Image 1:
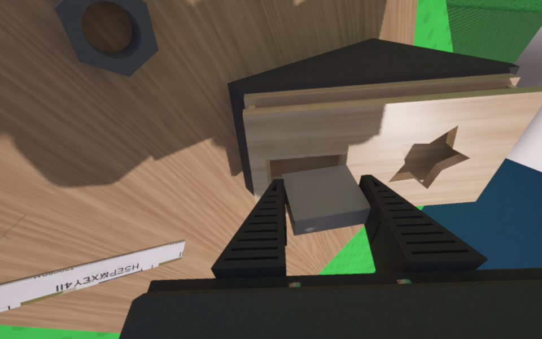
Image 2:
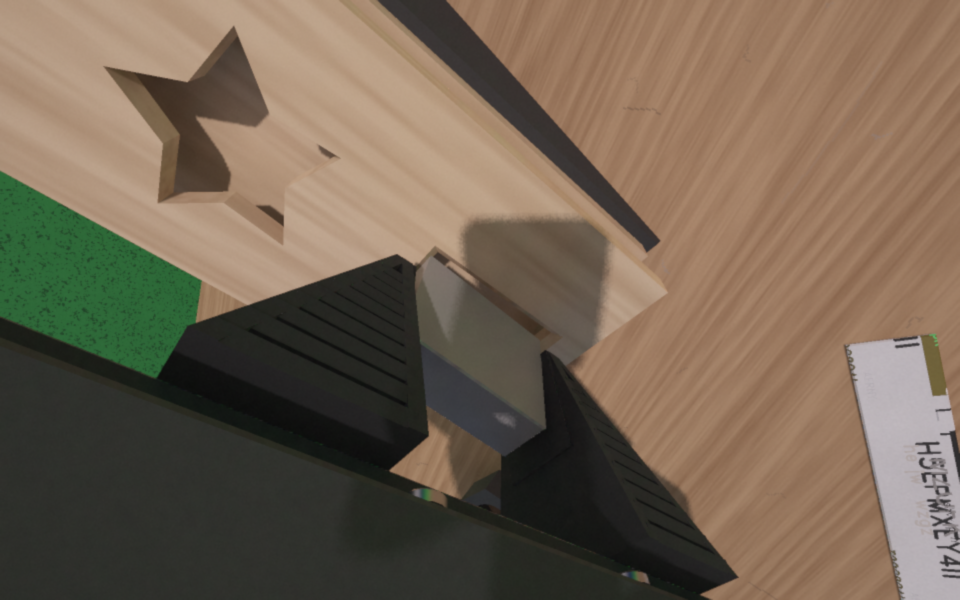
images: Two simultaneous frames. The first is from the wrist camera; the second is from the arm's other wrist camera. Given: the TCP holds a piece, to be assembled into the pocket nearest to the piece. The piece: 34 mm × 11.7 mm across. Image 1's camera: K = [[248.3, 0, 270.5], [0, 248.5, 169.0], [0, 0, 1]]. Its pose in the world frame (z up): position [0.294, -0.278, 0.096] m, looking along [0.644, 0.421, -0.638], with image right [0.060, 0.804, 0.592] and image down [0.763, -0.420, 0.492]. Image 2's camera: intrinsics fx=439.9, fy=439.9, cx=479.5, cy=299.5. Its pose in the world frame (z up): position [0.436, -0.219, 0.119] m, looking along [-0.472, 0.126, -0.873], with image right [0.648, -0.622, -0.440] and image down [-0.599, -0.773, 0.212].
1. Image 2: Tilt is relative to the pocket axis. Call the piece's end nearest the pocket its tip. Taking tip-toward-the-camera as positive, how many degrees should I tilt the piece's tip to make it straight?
6 degrees

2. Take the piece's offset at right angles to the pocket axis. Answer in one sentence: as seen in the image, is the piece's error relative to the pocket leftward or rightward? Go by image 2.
Its error is leftward.

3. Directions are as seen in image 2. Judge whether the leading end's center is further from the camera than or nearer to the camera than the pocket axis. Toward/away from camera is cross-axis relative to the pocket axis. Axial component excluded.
Nearer

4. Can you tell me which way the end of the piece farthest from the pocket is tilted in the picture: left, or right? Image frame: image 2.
Left

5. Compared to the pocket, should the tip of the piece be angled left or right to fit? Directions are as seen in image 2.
Left.

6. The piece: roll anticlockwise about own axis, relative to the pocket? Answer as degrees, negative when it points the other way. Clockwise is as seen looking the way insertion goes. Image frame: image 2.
0
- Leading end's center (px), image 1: [313, 177]
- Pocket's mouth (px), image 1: [306, 171]
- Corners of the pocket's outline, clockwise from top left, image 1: [269, 162], [343, 156], [339, 178], [271, 184]
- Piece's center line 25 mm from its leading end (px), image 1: [328, 214]
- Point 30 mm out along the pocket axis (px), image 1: [316, 215]
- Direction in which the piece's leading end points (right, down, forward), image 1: [-0.16, -0.66, 0.73]
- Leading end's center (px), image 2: [472, 314]
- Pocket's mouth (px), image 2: [478, 317]
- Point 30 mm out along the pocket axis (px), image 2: [474, 413]
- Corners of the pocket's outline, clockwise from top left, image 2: [436, 256], [552, 337], [512, 368], [399, 296]
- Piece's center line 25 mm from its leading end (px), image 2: [460, 384]
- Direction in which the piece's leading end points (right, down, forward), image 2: [0.07, -0.52, 0.85]
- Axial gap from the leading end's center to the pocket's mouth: 3.0 mm
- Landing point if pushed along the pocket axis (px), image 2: [472, 306]
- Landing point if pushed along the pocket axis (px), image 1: [312, 173]

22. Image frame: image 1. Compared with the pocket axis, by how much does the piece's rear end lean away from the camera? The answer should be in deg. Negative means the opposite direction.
4

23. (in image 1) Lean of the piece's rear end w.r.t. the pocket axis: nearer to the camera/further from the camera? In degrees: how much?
Further, 4 degrees

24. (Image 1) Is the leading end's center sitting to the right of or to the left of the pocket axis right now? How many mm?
Right, 2.9 mm

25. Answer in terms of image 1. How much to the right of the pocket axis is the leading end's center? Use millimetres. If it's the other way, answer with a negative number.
2.9
